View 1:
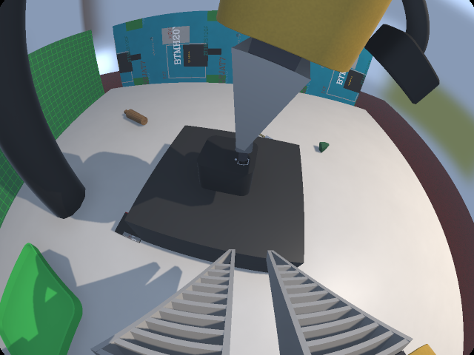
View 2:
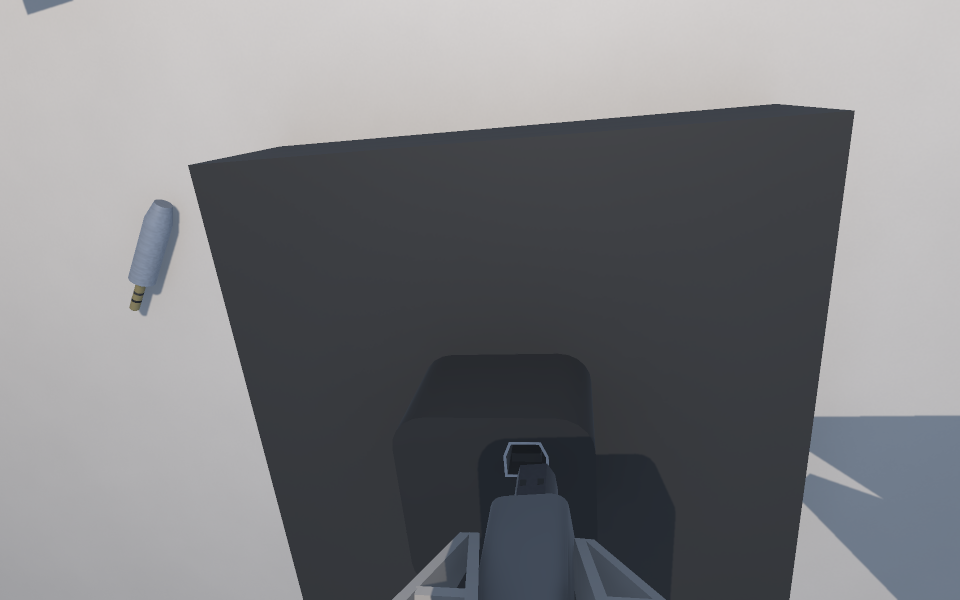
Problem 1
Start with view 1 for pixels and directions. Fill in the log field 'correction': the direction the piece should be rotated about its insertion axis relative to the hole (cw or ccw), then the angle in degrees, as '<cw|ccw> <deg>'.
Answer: cw 6

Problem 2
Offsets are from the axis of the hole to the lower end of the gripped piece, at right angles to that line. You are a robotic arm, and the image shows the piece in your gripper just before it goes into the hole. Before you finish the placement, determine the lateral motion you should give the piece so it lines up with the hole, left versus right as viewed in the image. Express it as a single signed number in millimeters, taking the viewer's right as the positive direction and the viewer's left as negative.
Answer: +0.7 mm

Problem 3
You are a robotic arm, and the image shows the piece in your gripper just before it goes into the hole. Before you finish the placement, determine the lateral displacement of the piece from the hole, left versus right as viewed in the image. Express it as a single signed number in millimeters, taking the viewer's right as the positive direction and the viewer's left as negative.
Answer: -0.7 mm

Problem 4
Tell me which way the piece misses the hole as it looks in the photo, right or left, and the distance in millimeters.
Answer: Left, 0.7 millimeters

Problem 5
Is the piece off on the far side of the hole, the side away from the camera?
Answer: No

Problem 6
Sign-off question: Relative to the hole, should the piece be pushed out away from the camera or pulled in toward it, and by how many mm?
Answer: Out away from the camera, 2.5 mm
